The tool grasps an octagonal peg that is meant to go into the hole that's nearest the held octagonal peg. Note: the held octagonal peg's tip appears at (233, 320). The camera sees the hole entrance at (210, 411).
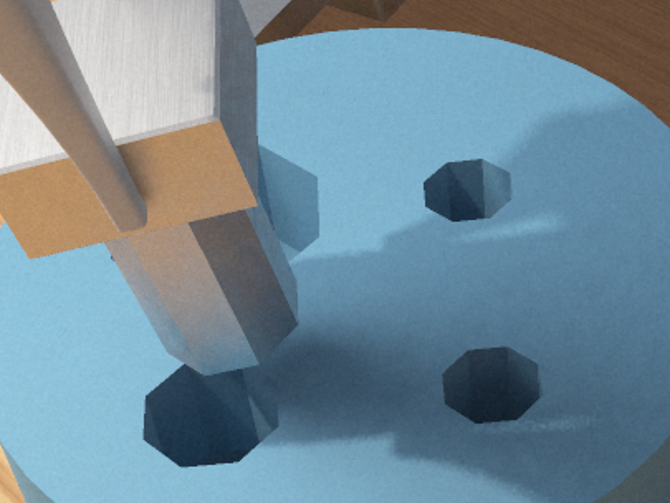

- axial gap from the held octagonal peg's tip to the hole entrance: 19.2 mm
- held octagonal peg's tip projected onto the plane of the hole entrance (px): (244, 366)

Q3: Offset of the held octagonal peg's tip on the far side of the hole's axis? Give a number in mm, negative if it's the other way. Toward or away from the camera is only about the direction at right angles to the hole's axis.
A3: +13.1

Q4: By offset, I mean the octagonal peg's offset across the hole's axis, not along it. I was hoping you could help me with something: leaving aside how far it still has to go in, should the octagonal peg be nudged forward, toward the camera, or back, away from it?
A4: forward
